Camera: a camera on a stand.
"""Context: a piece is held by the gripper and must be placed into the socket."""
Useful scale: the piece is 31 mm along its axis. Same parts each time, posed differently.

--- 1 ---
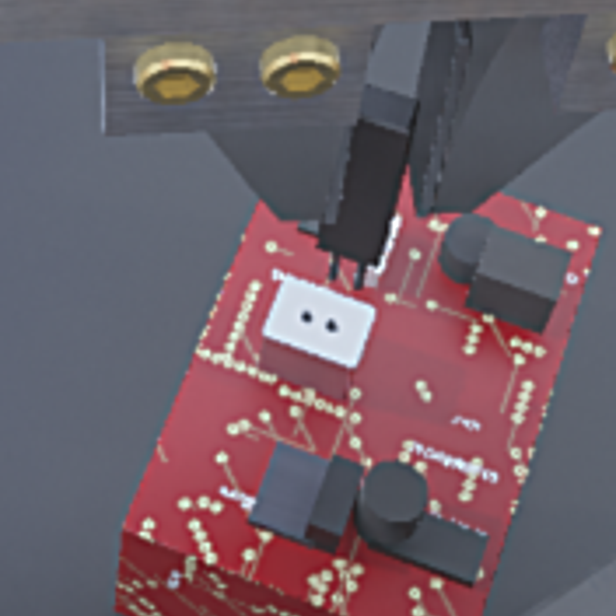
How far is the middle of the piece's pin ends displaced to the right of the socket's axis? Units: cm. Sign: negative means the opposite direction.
0.14
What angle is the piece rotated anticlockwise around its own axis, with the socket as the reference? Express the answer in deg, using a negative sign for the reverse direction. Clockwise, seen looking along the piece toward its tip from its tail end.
0
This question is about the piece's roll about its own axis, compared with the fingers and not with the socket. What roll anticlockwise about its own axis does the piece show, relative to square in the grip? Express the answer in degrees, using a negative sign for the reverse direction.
-26
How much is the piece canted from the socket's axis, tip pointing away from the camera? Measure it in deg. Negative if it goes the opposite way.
0

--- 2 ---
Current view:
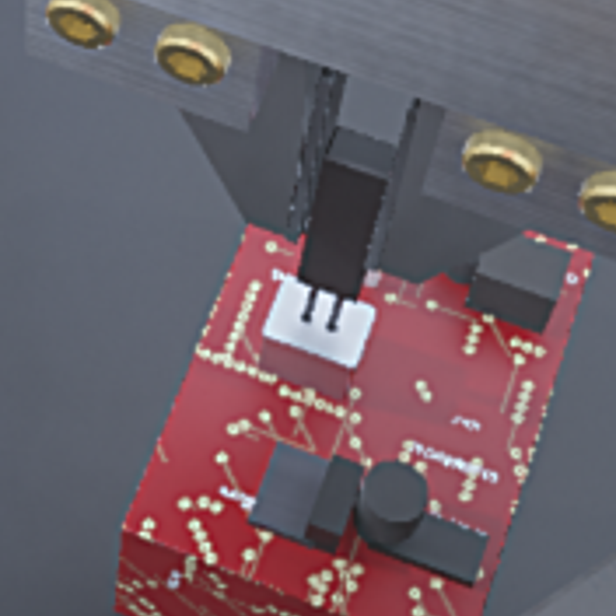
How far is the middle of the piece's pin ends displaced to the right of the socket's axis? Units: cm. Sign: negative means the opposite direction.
0.00
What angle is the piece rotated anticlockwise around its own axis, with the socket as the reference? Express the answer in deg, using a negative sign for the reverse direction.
0
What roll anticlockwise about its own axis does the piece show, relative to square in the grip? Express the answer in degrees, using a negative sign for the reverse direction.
0
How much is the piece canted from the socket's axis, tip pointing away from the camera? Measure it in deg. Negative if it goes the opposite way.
0
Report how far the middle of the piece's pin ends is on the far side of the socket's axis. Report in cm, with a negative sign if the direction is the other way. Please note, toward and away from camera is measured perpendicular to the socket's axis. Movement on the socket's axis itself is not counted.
0.00

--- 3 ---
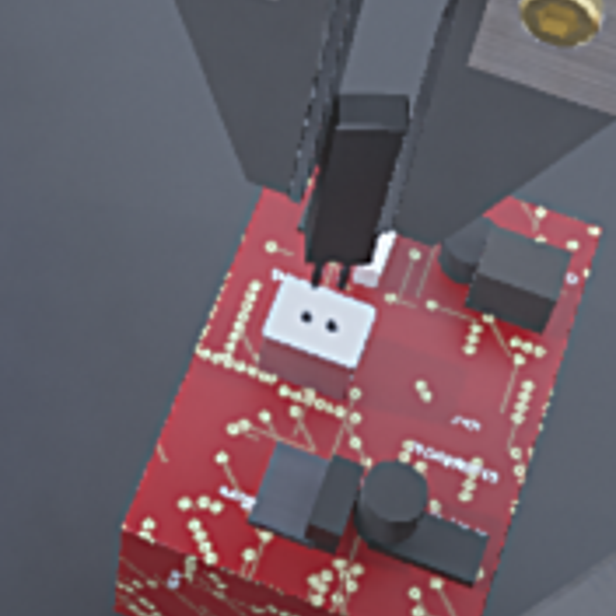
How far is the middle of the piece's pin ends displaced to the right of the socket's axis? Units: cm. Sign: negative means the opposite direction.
0.00
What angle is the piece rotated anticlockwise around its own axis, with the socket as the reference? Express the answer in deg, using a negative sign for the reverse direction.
21
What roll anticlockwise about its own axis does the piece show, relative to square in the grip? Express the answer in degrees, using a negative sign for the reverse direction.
21
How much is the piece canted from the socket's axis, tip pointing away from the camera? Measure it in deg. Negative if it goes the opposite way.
0
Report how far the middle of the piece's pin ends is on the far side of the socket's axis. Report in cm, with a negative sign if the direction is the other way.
-0.16

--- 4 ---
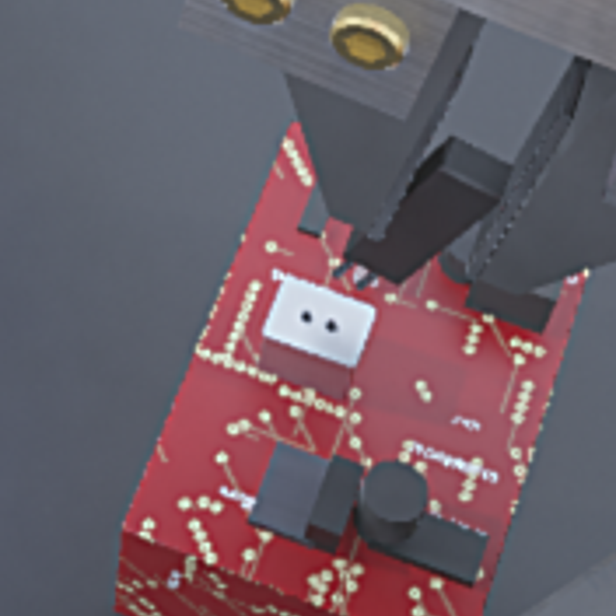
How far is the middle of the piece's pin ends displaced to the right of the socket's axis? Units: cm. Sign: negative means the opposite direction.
0.16
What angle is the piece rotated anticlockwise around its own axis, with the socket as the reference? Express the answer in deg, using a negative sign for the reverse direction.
0
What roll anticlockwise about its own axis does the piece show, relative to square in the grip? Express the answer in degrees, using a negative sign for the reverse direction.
0
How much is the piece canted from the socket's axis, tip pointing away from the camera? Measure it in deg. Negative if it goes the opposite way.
5
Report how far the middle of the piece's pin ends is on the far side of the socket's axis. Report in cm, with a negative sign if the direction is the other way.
0.21

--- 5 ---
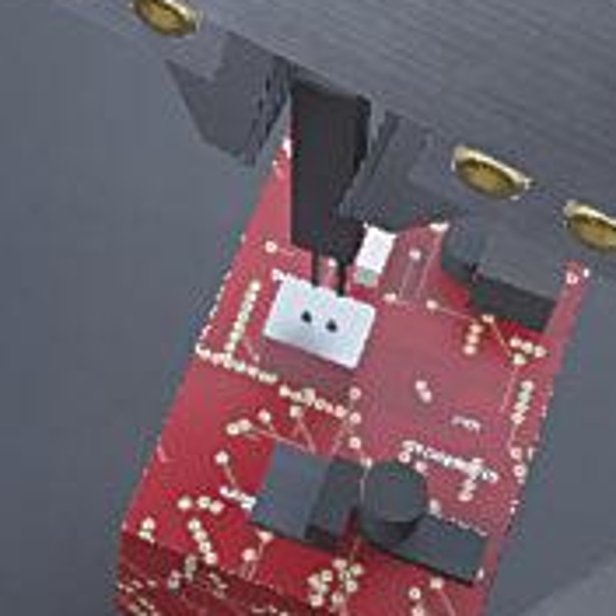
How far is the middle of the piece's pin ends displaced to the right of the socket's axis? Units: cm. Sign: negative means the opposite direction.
0.00
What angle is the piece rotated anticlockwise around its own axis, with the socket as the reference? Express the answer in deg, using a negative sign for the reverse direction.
-5
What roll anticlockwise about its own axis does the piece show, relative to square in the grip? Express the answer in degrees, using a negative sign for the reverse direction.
-1
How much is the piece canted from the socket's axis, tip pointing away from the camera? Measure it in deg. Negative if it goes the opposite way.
-7
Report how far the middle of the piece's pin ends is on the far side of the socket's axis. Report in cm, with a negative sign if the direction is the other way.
0.12

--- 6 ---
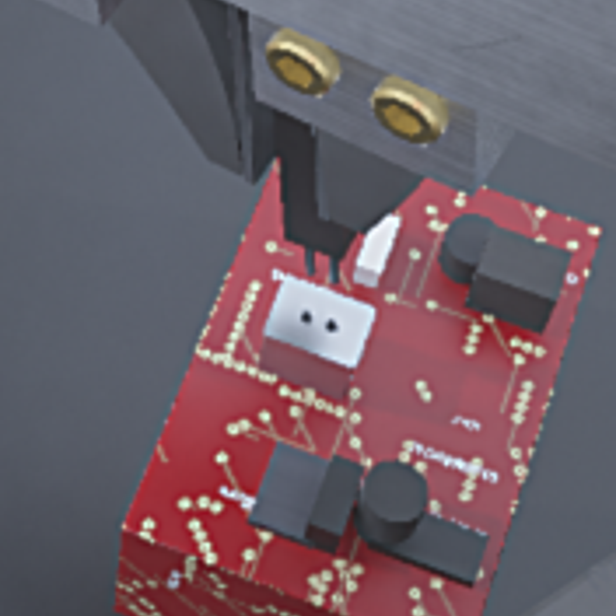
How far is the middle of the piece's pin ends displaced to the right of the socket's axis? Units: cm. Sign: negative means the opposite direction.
-0.08
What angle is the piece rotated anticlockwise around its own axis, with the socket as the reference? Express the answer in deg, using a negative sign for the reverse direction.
-6
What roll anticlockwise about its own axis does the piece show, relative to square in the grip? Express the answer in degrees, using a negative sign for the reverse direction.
6
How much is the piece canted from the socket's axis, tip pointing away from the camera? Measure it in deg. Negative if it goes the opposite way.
-1
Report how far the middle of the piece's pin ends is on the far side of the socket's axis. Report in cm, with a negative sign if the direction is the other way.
0.26

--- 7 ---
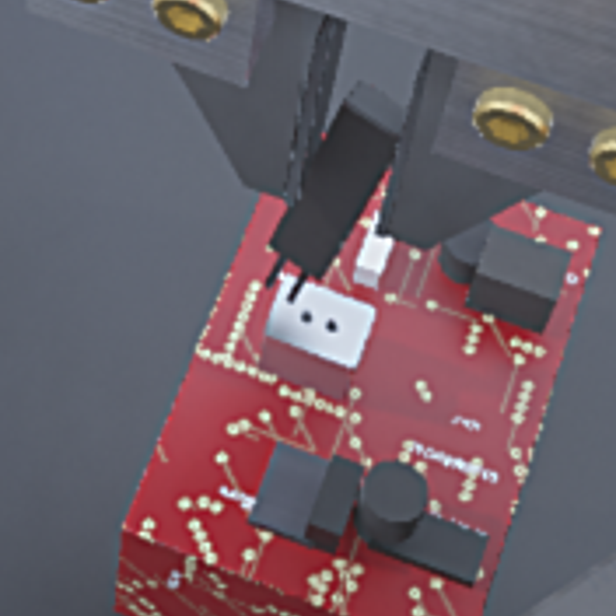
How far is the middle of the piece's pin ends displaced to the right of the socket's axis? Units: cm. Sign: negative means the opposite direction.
-0.44
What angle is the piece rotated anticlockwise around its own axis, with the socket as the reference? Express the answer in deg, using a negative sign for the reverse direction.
-12
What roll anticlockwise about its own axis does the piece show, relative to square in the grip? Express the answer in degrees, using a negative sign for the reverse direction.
-11
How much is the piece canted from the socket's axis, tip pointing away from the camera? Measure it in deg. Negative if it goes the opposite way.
-7
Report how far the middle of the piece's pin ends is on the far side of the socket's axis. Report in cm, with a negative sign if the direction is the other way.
0.07

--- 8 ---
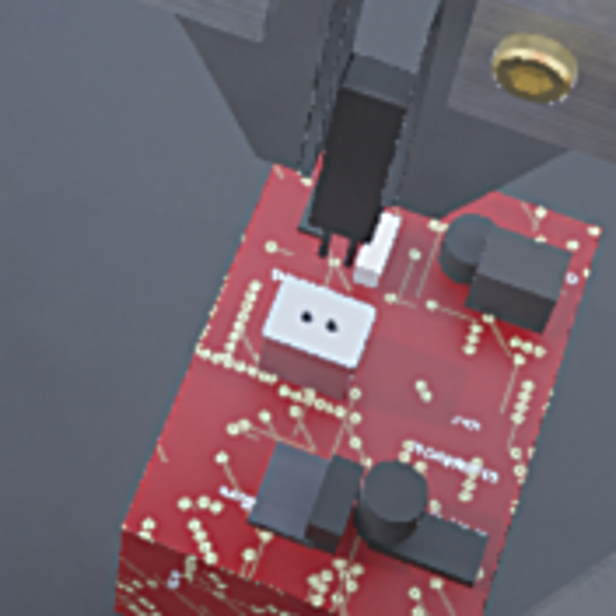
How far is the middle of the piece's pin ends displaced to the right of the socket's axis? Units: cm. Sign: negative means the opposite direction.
0.00
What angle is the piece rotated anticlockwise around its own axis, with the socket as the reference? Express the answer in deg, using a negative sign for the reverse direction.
0
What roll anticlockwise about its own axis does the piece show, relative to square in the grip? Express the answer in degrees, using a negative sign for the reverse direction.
0
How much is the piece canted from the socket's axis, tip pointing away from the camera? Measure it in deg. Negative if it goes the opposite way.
0
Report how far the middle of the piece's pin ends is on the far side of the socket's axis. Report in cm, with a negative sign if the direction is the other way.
0.00
